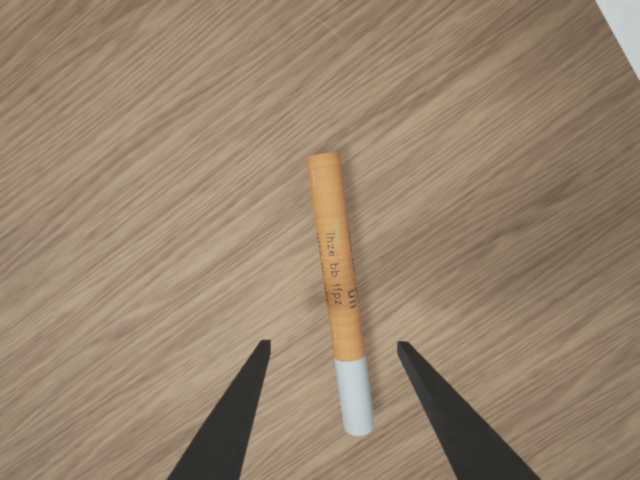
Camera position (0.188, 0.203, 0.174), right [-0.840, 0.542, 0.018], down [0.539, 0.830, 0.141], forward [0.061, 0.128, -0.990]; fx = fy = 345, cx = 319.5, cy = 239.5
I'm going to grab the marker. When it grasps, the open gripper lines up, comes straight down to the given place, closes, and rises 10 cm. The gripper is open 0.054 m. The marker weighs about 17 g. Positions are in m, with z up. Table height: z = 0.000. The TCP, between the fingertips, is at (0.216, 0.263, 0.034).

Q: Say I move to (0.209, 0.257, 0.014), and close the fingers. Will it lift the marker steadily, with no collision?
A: No.
